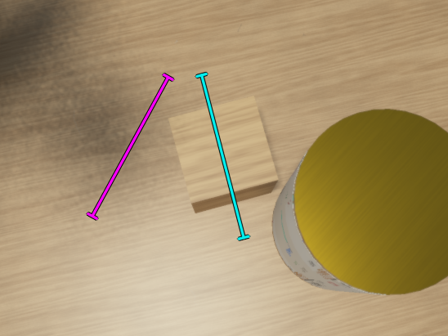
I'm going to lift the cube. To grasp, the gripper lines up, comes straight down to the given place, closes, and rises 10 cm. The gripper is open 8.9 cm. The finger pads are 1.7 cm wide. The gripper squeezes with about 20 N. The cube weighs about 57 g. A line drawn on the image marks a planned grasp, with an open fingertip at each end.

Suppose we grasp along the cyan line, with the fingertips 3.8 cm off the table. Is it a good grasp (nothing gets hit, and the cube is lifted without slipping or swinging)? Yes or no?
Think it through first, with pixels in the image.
Open fingertips: (201, 75) and (243, 237)
Way in: clear.
The fingers overlap it by 0.8 cm from their tips.
Width at the pads: 4.5 cm
Once gripped, the pads press on it head-on.
Weight: about 57 g
Center of mass: (222, 157), 0.1 cm horizontally from the middle of where it's gripped
The pads can hold that.
Answer: Yes
